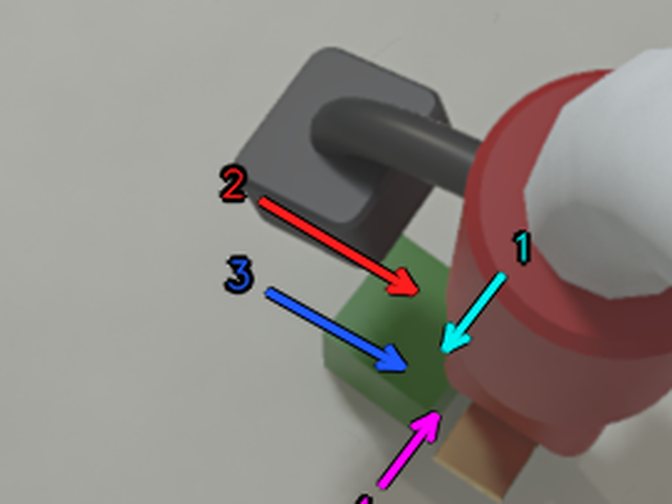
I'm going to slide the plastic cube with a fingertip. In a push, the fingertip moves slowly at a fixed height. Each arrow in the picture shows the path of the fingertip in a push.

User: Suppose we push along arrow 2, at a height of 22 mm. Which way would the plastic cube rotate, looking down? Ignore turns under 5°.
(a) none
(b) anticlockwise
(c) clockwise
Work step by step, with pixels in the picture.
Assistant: The push goes from (262, 201) to (412, 290).
In the picture, it goes mostly right.
The center of mass is at (412, 338).
The push's line passes above the center of mass.
Pushing right, above the center of mass, turns it clockwise.
Answer: c
